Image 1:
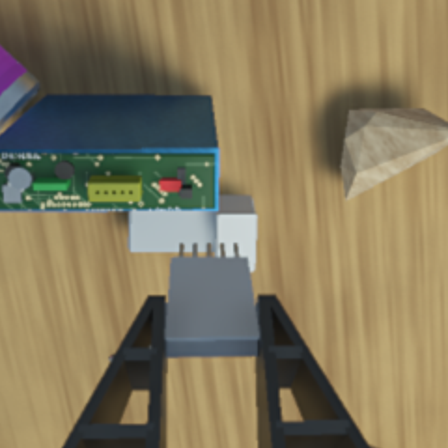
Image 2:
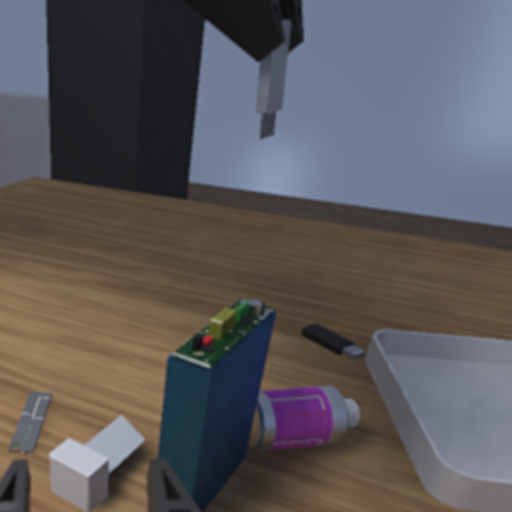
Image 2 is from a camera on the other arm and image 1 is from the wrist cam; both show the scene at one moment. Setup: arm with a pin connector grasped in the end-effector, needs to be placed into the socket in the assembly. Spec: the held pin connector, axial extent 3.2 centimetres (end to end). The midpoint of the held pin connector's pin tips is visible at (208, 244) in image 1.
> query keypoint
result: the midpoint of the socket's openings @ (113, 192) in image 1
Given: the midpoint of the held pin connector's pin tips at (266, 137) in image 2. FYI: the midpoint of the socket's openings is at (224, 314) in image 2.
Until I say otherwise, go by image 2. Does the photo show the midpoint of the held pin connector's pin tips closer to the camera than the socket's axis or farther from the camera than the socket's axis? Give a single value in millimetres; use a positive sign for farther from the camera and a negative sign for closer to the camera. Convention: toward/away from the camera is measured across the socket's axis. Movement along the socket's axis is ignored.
-31

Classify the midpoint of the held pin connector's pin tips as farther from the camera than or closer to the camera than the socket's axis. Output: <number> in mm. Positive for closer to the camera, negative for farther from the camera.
31

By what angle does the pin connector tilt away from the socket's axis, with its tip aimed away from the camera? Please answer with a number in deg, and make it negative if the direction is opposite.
-2

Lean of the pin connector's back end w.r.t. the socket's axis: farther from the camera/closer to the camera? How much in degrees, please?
2° farther

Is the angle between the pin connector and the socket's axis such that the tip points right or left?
Right

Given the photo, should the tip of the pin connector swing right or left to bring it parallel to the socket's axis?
Left

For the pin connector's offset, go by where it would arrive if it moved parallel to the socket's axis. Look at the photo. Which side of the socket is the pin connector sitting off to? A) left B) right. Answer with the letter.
B
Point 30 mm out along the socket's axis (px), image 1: (101, 228)
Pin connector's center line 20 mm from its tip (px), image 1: (210, 302)
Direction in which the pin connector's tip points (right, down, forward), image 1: [-0.04, -0.39, 0.92]
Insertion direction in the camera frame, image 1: [-0.04, -0.30, 0.95]
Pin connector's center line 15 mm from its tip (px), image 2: (271, 85)
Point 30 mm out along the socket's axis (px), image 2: (234, 251)
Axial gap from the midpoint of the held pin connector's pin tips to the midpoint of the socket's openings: 81 mm
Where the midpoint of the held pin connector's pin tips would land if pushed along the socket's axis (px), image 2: (231, 349)
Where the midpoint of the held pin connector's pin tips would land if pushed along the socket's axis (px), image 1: (203, 141)

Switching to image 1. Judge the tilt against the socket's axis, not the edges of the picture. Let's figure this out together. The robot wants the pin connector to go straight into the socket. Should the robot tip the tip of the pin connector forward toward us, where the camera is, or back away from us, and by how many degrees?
Back away from us, 5 degrees.
